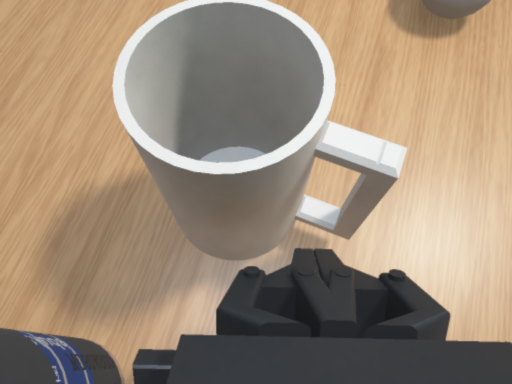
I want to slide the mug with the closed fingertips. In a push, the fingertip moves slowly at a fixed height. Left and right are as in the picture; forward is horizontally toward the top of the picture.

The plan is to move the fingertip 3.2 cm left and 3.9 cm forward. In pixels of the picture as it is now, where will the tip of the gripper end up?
(220, 176)

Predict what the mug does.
It slides, and turns clockwise by about 30° (seen from above).
